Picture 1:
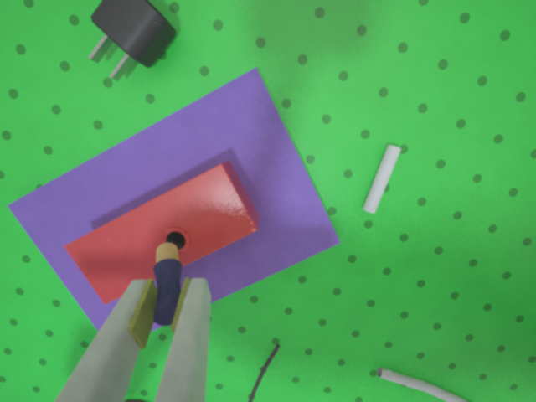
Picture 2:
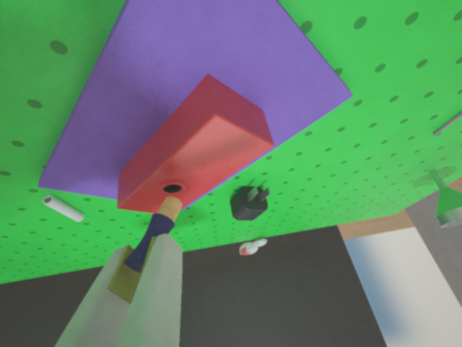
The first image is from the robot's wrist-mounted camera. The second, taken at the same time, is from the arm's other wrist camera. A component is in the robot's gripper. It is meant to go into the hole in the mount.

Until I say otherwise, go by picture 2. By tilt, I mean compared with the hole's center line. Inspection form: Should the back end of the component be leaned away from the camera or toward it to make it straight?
The back end should be leaned 10.2° away from the camera.
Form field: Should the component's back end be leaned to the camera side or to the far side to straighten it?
The back end should be leaned 10.2° to the far side.
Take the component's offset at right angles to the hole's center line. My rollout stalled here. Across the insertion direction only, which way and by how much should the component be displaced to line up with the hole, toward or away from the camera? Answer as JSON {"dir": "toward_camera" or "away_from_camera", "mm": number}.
{"dir": "away_from_camera", "mm": 2}
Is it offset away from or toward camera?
Toward
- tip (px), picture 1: (166, 249)
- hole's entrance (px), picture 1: (175, 240)
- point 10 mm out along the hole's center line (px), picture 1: (168, 248)
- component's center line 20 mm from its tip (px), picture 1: (168, 283)
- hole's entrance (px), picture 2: (172, 188)
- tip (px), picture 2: (174, 201)
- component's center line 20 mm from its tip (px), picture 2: (155, 235)
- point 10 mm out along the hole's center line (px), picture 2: (173, 206)
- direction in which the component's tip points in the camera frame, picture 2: [0.27, -0.69, 0.67]
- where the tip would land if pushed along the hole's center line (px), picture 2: (173, 187)
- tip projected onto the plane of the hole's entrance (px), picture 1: (173, 243)
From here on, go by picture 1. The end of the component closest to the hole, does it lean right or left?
It leans left.
